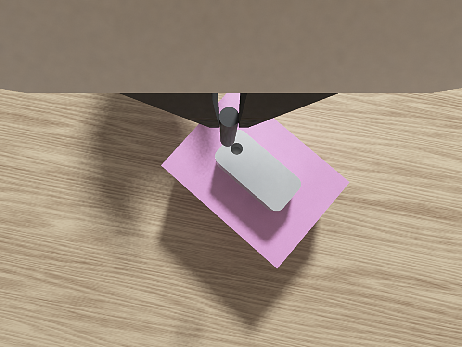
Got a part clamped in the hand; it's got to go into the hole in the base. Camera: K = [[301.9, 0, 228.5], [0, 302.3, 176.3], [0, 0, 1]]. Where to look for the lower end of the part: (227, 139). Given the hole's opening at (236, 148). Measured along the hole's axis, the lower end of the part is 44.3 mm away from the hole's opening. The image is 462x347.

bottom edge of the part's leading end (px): (227, 146)
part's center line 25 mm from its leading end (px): (228, 130)
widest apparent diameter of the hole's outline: 12 px
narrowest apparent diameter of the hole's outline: 12 px
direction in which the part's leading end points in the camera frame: [-0.02, 0.07, 1.00]
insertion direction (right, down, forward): [0.00, 0.11, 0.99]
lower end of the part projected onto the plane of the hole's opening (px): (227, 153)
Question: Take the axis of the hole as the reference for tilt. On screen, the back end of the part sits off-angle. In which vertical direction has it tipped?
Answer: Down
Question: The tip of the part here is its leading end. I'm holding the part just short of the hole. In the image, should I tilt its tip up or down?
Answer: Down
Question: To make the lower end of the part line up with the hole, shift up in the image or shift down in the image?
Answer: up
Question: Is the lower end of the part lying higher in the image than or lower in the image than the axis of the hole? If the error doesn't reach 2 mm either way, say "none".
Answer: lower
